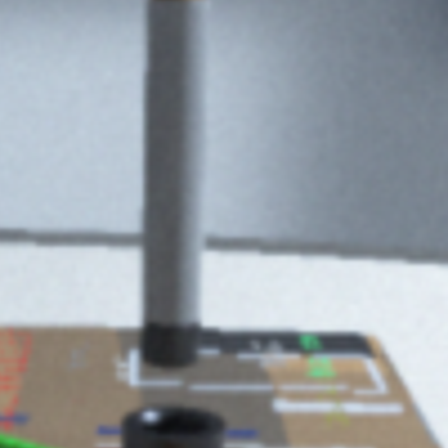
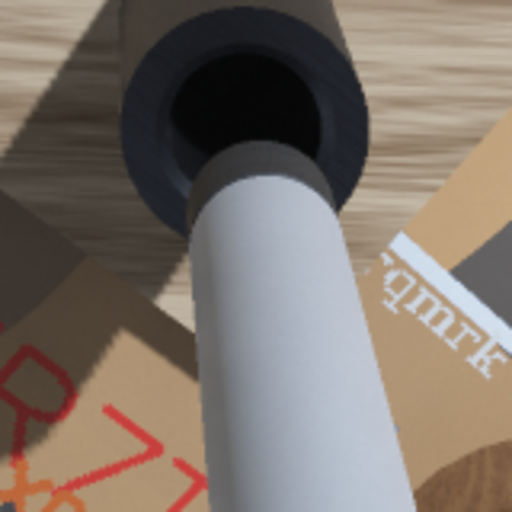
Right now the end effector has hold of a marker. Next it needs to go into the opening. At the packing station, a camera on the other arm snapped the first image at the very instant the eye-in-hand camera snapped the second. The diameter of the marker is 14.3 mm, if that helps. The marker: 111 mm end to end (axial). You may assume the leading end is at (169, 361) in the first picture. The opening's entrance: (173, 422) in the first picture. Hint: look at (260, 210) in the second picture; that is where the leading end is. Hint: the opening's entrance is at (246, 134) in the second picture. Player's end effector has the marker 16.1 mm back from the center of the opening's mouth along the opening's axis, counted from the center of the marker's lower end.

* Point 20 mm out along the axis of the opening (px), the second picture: (257, 200)

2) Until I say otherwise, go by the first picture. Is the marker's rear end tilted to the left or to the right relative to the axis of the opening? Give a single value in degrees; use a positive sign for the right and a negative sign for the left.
0
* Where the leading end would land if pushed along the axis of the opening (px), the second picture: (250, 157)

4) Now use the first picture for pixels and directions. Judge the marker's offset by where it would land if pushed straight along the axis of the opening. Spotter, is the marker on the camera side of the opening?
Yes
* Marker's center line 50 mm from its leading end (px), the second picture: (299, 438)
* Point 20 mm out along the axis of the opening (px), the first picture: (175, 343)
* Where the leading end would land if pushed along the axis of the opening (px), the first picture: (167, 424)
